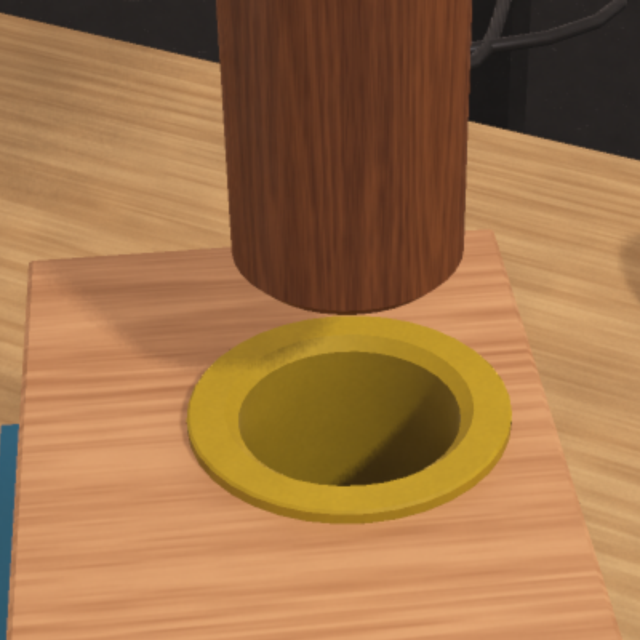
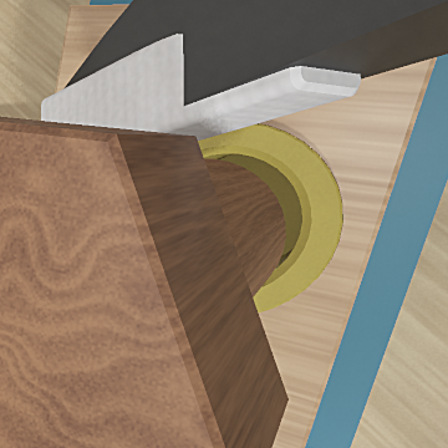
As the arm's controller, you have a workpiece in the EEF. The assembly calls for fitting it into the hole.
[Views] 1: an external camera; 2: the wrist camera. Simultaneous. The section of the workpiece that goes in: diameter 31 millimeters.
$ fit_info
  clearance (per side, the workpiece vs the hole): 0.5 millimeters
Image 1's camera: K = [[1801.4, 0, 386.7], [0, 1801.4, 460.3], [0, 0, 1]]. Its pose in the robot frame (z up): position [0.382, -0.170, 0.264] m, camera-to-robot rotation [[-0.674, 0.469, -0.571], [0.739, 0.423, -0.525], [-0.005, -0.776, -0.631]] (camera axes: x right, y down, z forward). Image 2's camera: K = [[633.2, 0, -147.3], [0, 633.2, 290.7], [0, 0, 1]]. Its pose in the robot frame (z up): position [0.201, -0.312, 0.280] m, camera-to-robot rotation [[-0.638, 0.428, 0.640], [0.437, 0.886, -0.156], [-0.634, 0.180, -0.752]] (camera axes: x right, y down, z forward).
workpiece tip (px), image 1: (347, 258)
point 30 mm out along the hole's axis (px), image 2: (190, 236)
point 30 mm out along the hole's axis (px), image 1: (345, 226)
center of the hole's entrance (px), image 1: (349, 406)
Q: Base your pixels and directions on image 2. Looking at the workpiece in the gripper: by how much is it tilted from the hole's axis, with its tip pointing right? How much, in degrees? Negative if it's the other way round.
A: -0.4
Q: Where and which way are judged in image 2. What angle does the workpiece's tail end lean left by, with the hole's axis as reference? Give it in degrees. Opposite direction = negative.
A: -0.4
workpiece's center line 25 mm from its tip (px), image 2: (166, 249)
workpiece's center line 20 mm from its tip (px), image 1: (346, 124)
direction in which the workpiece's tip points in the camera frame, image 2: [0.63, -0.18, 0.76]
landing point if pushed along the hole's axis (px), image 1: (351, 405)
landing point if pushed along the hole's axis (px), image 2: (220, 222)
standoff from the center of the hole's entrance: 25 mm
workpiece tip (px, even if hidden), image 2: (197, 234)
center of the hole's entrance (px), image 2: (219, 222)
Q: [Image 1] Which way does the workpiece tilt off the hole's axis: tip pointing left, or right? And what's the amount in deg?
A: 0.4° left
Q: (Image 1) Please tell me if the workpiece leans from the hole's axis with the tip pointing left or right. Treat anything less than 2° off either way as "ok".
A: ok
